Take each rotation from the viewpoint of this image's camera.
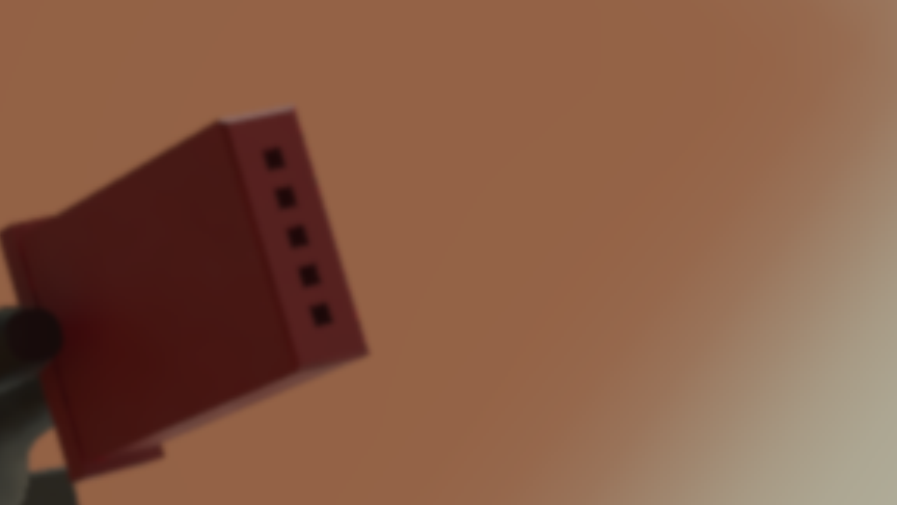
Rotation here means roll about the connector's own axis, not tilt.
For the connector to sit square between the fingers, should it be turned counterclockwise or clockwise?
Clockwise
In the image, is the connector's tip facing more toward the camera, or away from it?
Toward
